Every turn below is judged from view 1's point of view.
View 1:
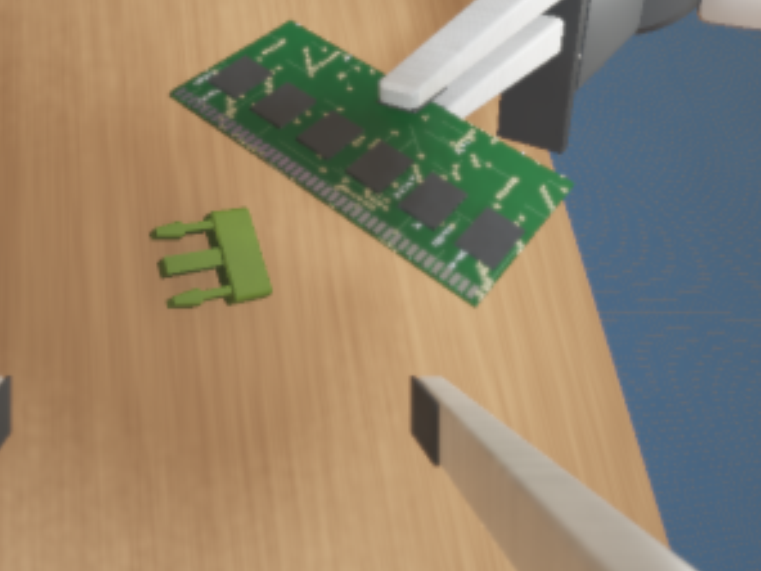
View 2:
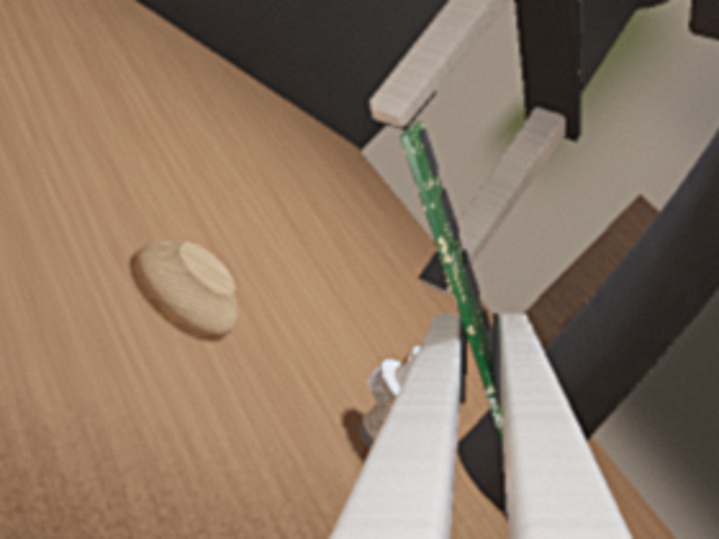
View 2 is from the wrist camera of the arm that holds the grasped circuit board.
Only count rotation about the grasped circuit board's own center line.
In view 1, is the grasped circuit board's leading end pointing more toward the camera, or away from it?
Toward
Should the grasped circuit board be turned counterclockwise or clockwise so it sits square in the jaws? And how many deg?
Counterclockwise, 18°
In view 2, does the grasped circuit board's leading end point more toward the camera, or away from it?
Away
